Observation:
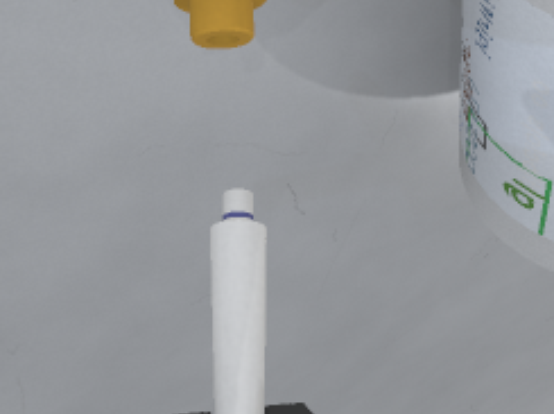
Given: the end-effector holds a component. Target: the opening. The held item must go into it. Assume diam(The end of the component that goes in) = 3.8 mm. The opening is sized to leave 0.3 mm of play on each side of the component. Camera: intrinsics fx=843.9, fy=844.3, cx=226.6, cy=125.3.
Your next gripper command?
Swing the component's rear end 2.6° right and 12.8° away from the camera, pivoting on its tip. Shift the component 1 mm left and 1 mm away from the camera. Then guide it straight in.
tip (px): (238, 194)
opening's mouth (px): (222, 40)
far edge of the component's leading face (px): (238, 199)
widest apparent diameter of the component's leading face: 30 px
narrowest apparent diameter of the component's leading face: 11 px
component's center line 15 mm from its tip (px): (238, 315)
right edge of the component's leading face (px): (253, 193)
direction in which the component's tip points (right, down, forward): [0.00, -0.91, 0.42]
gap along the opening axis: 20 mm
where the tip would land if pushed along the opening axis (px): (229, 38)
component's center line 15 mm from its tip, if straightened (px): (244, 317)
